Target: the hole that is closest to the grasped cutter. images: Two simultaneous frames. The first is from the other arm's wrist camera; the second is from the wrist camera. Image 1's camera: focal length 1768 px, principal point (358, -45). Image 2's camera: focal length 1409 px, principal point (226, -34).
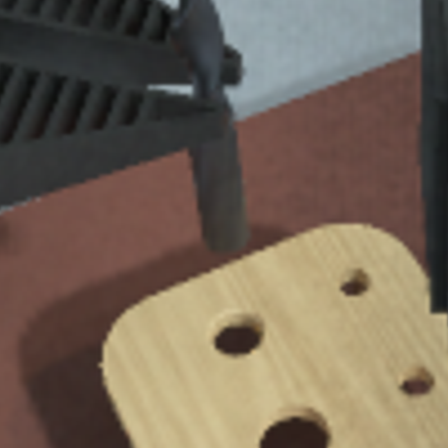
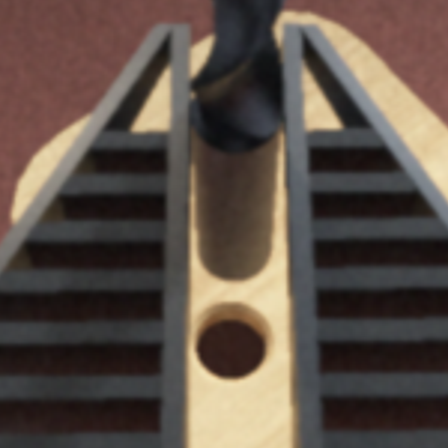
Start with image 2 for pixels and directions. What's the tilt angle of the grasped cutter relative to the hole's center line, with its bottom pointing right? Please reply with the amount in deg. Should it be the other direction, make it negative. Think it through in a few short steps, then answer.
Bottom at (234, 248)
30 mm back along its center line: (236, 117)
If it were straight, that would be at (239, 104)
The difference has a component of 3.2 px left
At about 11.6 px/mm, that's 3.2 / 11.6 = 0.3 mm
Its top leans asin(0.3 / 30) = 1° that way, so its bottom points right
=> 1
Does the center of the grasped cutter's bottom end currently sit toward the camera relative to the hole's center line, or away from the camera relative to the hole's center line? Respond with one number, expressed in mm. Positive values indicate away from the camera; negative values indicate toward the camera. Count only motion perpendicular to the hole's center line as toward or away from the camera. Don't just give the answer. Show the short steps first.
Image 2: bottom at (234, 248), hole at (231, 342)
Image 1: bottom at (226, 238), hole at (236, 332)
Let g be the gap along the axis, d the offset away from image 2's camera, and s the offset to the right in image 2
s ≈ -0.1 mm
In image 2 it looks 9.4 mm out along the axis: 0.35 g + 0.94 d = 9.4
In image 1 it looks 15.6 mm out along the axis: 0.56 g - 0.28 d - 0.78 s = 15.6
Solving: g = 27.6 mm, d = -0.3 mm
=> -0.3
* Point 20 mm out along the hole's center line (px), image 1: (230, 265)
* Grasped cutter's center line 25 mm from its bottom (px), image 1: (212, 139)
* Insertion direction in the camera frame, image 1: [0.00, 0.72, 0.69]
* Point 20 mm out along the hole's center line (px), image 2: (233, 275)
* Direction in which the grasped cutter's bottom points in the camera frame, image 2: [0.00, 0.54, 0.84]
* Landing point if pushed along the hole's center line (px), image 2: (230, 344)
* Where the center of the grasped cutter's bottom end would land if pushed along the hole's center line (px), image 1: (234, 331)
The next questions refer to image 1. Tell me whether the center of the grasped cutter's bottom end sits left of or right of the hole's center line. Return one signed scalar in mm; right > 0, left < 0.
-0.2
